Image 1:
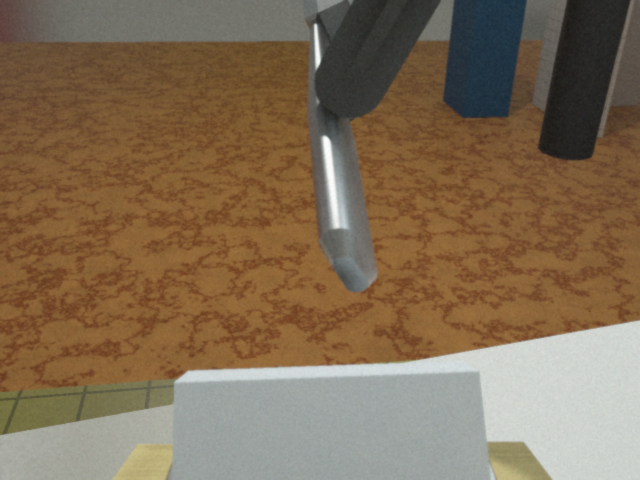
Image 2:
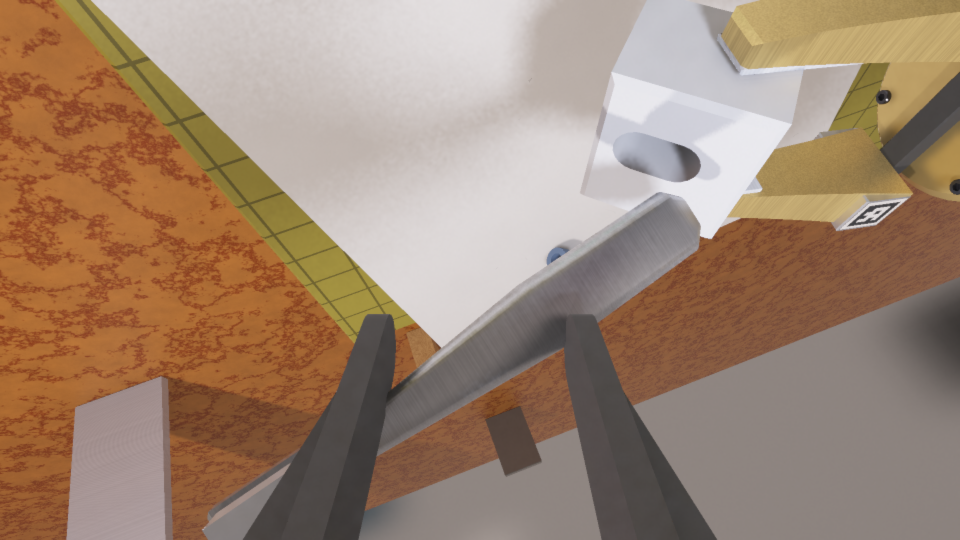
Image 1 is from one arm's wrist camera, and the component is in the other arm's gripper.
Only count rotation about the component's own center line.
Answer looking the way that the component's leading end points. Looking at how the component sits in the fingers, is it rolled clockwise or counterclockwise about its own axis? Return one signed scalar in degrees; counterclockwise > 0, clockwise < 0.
-24

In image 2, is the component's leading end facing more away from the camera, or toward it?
away

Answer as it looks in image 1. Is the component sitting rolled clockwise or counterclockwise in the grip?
counterclockwise
